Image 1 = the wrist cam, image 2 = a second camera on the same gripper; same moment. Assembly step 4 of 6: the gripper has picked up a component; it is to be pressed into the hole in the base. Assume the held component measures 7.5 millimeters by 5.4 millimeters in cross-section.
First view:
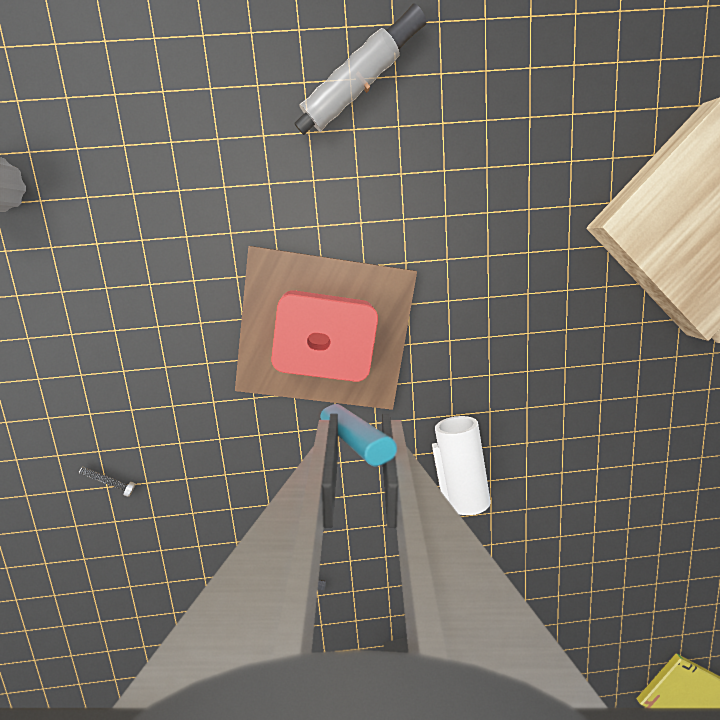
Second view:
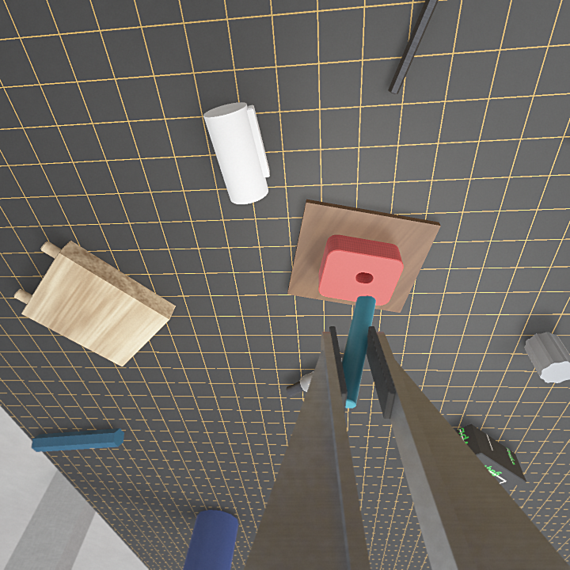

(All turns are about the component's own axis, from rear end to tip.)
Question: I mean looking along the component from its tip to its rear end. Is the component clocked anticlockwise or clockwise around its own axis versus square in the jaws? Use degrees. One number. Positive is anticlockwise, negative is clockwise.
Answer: -22
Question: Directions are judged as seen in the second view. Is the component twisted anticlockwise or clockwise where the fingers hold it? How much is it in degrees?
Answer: Anticlockwise, 22 deg
